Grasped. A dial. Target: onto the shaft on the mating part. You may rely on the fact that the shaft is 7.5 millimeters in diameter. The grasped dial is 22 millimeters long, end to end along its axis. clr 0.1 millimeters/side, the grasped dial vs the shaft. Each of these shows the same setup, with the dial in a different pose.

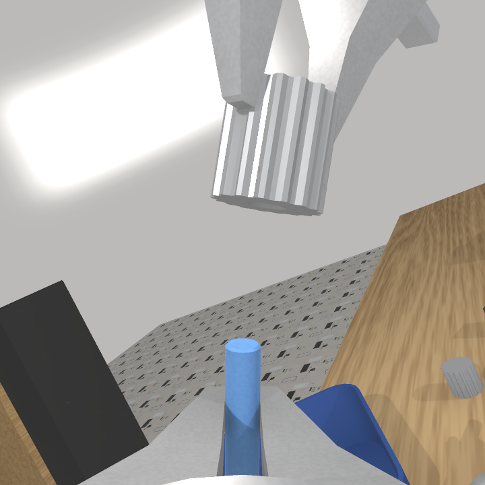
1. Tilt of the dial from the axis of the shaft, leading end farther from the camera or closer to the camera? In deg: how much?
Closer, 8°
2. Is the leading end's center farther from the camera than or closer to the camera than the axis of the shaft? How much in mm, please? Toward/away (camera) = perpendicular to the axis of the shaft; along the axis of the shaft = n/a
Closer, 1.7 mm
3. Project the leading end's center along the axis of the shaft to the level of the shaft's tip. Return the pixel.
[264, 346]

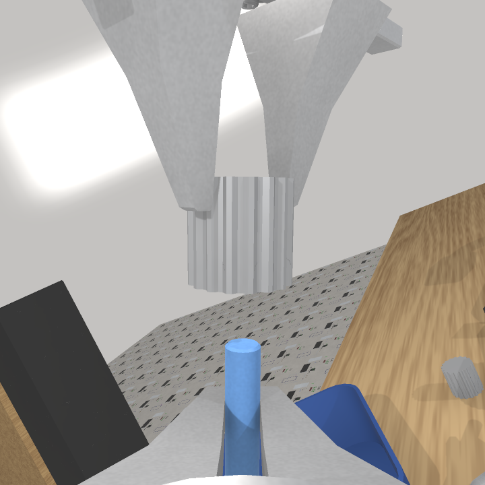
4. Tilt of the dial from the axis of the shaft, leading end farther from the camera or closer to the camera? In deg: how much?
0°
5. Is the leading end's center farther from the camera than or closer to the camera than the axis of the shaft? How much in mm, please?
Farther, 3.2 mm
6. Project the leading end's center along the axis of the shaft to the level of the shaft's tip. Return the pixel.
[239, 338]
